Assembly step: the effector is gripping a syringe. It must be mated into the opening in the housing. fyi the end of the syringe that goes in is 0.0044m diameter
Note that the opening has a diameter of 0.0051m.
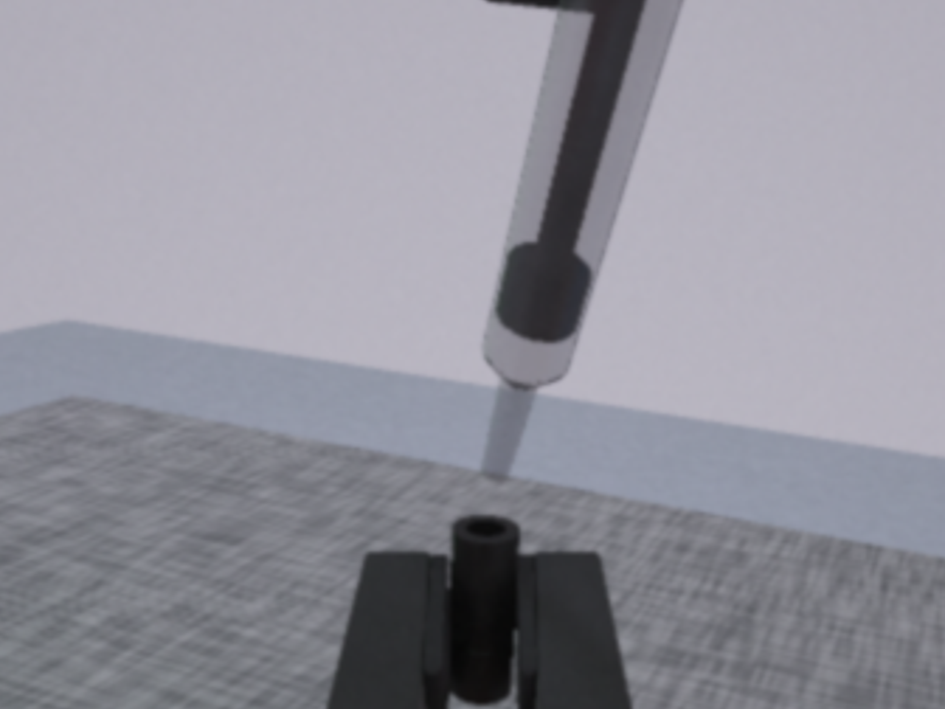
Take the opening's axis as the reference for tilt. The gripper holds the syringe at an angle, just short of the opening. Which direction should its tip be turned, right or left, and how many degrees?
Right, 9.6 degrees
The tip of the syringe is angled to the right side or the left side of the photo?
It is angled to the left side.
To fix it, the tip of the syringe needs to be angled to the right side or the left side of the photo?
It needs to be angled to the right side.
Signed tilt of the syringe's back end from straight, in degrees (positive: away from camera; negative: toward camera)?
-21.5°
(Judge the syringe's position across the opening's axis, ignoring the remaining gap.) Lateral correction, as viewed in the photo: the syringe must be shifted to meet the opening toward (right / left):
Left
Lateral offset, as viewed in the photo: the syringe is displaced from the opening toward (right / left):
Right
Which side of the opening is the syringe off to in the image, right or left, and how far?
Right, 0.9 mm
